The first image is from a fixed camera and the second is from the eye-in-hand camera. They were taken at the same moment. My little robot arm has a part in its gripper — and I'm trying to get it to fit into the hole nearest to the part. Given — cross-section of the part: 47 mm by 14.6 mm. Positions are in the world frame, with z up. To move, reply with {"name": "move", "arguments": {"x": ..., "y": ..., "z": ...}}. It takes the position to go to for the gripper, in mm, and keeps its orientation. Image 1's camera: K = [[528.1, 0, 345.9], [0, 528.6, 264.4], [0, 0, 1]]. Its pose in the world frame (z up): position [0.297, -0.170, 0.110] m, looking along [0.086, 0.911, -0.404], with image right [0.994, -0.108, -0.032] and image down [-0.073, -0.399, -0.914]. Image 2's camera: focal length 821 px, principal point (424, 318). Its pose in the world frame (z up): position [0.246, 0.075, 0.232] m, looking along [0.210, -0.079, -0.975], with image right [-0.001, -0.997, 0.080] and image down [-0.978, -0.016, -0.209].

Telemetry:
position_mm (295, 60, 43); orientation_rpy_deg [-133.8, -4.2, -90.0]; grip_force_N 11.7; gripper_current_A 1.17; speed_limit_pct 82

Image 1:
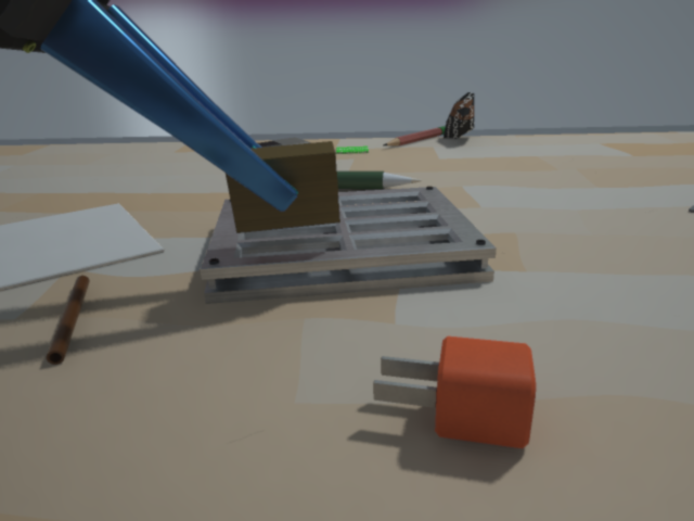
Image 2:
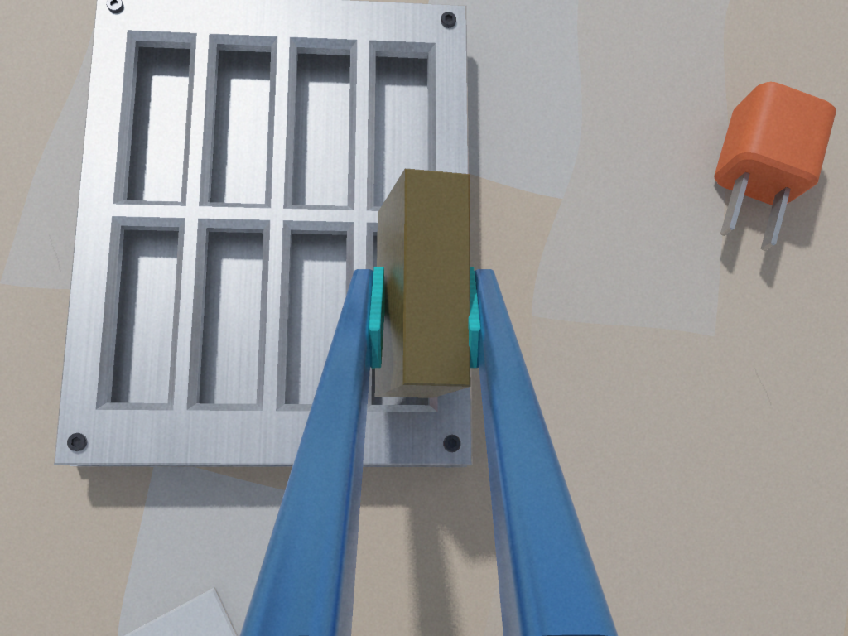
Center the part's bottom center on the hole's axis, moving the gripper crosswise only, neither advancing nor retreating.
{"name": "move", "arguments": {"x": 295, "y": 60, "z": 43}}
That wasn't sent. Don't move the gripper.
{"name": "move", "arguments": {"x": 295, "y": 60, "z": 43}}
